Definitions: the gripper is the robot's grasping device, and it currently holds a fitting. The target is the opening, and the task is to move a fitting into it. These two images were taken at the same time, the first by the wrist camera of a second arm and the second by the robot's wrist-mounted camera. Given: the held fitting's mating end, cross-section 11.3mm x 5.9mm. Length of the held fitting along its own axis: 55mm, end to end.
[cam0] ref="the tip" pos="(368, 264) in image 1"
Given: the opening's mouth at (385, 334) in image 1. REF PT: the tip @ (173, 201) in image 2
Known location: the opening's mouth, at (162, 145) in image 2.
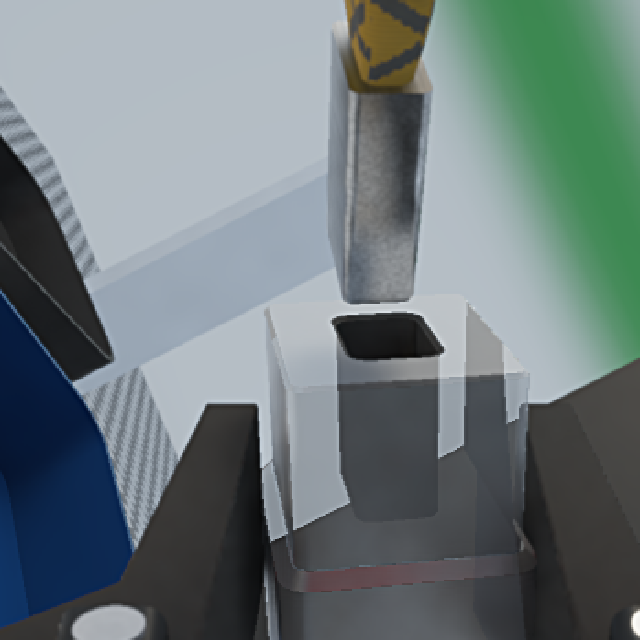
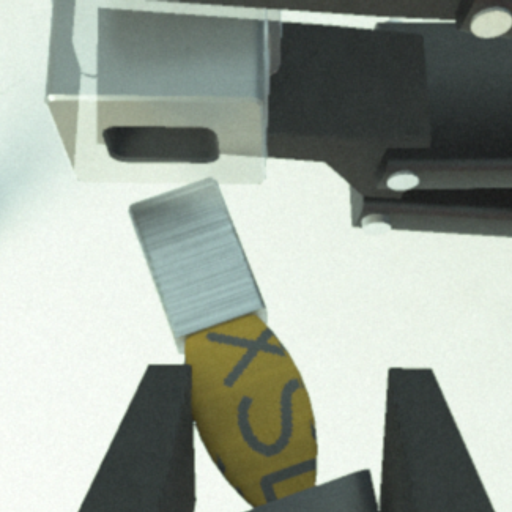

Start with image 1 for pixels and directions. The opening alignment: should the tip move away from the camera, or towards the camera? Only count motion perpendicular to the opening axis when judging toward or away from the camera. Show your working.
Image 1: tip at (368, 264), opening at (385, 334)
Image 2: tip at (173, 201), opening at (162, 145)
Let g be the gap along the axis, d the offset away from image 1's camera, and s the offset to the right in image 1
s ≈ -1.4 mm
In image 1 it looks 5.8 mm out along the axis: 0.96 g + 0.29 d = 5.8
In image 2 it looks 1.7 mm across the axis (right is positive): -1.0 d + 0.01 s = 1.7
Solving: g = 6.6 mm, d = -1.7 mm
=> Away
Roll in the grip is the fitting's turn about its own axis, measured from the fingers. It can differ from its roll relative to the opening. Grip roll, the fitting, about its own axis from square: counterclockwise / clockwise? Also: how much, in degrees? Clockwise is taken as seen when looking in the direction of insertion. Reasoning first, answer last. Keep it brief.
Across its tip, its midline runs from (335, 265) to (401, 262)
Square in the fingers, that would run from (335, 265) to (401, 262)
So it's rolled about 0°
=> 0°
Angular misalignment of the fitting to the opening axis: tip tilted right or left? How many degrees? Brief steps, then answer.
Tip at (368, 264)
20 mm back along its center line: (382, 25)
If it were straight, that would be at (364, 0)
The difference has a component of 17.6 px right
At about 13.71 px/mm, that's 17.6 / 13.71 = 1.3 mm
Its tail end leans asin(1.3 / 20) = 4° that way, so its tip points left
=> Left, 4°
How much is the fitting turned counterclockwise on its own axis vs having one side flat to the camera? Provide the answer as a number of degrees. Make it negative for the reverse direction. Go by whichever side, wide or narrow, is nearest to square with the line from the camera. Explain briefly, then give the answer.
Across its tip, its midline runs from (335, 265) to (401, 262)
Square to the camera, that would run from (335, 262) to (402, 266)
So it's rolled about 10° counterclockwise
=> 10
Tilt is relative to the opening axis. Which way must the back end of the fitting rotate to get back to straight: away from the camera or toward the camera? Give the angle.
Away from the camera, 21°
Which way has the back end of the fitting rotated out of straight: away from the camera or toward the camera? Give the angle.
Toward the camera, 21°
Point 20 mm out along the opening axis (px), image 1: (383, 90)
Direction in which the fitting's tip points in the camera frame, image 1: [-0.06, 0.68, 0.73]
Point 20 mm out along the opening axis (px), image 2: (154, 300)
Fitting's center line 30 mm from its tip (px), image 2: (257, 425)
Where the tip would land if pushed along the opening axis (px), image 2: (175, 152)
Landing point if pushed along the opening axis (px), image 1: (369, 340)
